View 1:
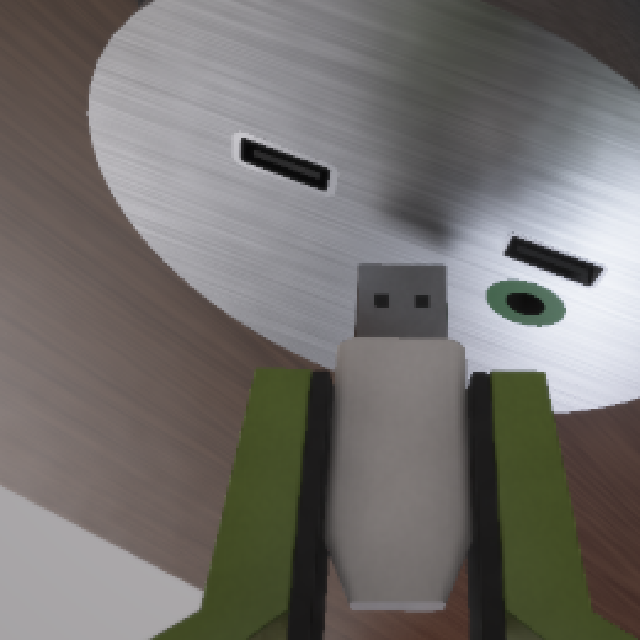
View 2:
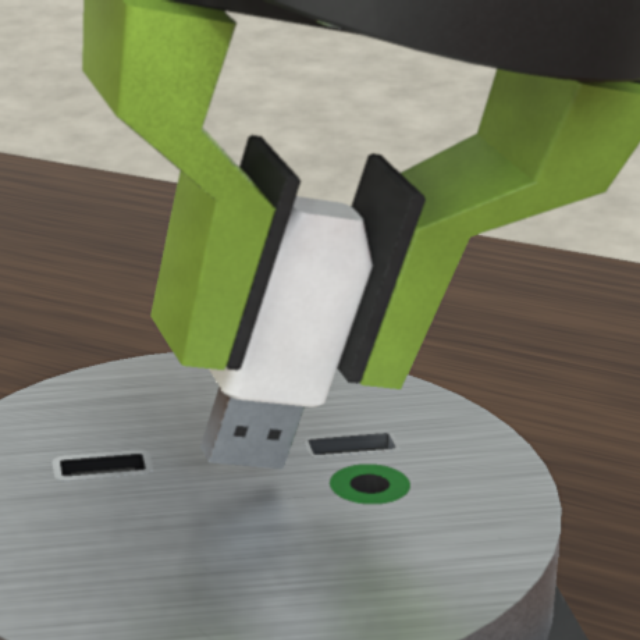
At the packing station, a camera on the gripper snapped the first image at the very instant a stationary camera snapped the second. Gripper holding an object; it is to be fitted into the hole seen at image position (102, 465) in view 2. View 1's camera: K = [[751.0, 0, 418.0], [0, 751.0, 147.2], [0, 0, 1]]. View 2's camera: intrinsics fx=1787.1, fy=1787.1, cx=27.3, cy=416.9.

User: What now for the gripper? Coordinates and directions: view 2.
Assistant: Swing the object's rear end 17° left, pivoting on its tip. Turn it 10° clockwise, as seen from its rear end. Move the object 20.6 mm left and 6.3 mm away from the camera. Then guide it straight in.
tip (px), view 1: (402, 271)
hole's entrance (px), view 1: (284, 164)
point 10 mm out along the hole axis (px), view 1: (253, 221)
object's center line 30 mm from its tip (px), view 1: (398, 504)
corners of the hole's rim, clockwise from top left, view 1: (240, 136), (331, 168), (327, 192), (240, 160)
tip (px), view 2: (241, 458)
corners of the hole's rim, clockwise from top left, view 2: (59, 460), (142, 453), (146, 470), (61, 477)
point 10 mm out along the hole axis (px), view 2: (99, 406)
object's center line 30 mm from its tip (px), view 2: (302, 273)
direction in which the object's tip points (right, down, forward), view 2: [-0.23, 0.86, 0.45]
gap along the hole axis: 4.1 mm
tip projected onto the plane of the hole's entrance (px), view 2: (241, 482)
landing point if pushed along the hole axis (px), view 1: (410, 248)
